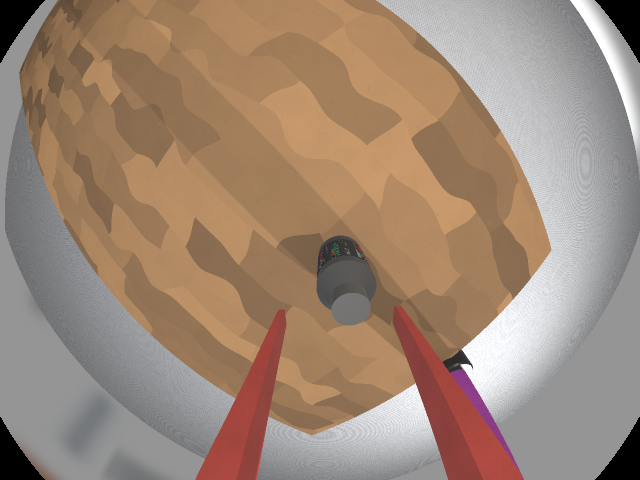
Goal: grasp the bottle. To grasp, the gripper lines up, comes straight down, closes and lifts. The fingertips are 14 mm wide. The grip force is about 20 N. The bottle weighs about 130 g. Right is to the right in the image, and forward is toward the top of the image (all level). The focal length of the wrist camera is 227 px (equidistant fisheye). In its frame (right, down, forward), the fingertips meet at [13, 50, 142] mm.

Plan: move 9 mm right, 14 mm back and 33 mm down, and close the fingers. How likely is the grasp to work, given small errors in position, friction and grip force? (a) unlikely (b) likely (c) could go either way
c

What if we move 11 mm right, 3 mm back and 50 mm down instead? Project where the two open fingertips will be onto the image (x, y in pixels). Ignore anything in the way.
[306, 286] and [389, 284]

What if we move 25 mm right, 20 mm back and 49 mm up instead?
[323, 396] and [446, 380]
